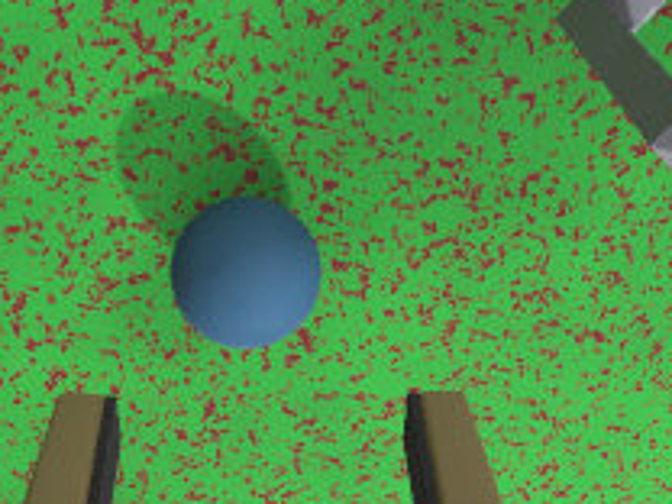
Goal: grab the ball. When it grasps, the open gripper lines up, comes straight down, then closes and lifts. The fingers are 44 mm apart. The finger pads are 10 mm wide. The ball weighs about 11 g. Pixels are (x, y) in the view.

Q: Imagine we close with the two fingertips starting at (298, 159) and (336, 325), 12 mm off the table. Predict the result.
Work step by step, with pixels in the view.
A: Way in: clear.
The fingers overlap it by 16 mm from their tips.
They only catch its edge, so the first finger pushes it aside.
Answer: A finger catches its edge, and pushes it aside.
